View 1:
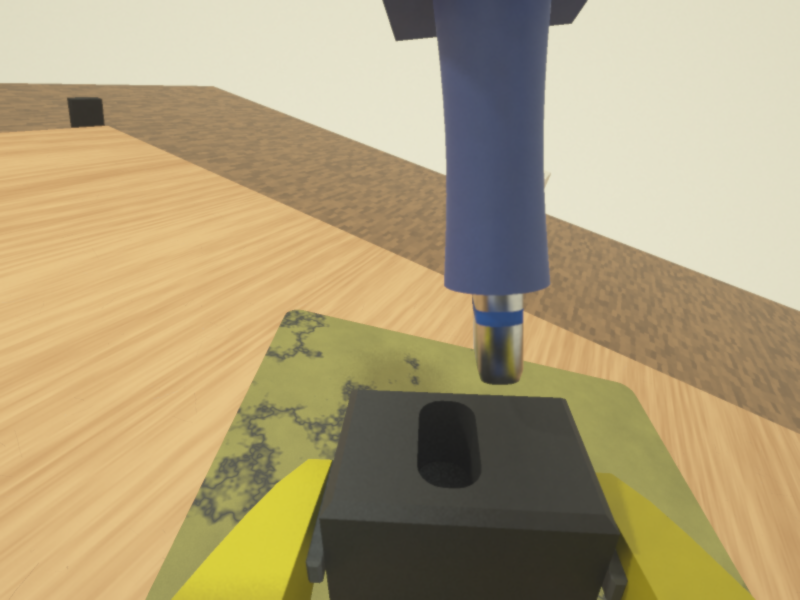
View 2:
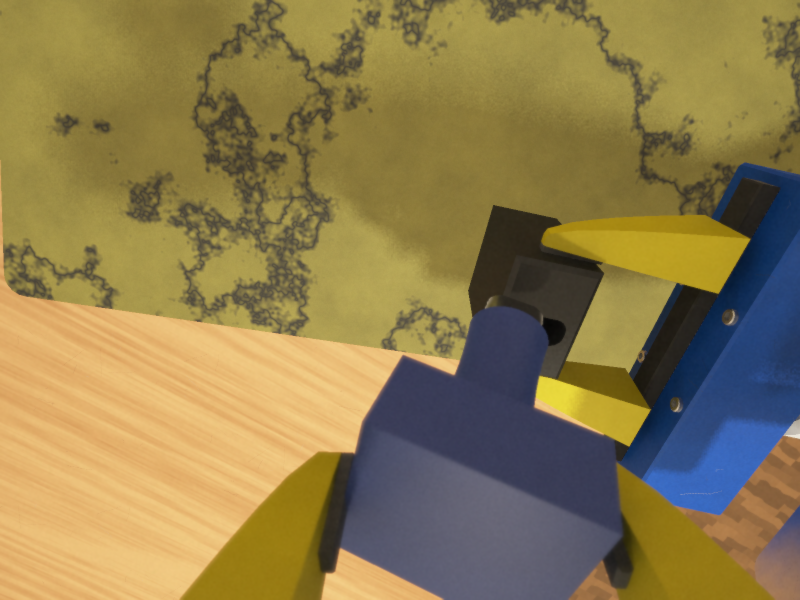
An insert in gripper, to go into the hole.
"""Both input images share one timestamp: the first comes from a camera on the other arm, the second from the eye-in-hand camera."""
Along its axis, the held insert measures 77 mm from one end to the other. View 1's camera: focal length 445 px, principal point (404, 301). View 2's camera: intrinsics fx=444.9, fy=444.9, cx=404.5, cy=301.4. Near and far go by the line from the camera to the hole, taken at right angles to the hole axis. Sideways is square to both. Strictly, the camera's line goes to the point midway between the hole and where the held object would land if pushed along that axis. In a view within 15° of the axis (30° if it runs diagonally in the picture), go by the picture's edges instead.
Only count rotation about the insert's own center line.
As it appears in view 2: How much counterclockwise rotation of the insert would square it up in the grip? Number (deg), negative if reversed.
14
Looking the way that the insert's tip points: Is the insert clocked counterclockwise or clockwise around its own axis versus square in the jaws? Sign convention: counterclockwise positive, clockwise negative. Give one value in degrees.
-14
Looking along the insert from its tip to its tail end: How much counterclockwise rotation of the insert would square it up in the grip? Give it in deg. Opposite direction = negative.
-14
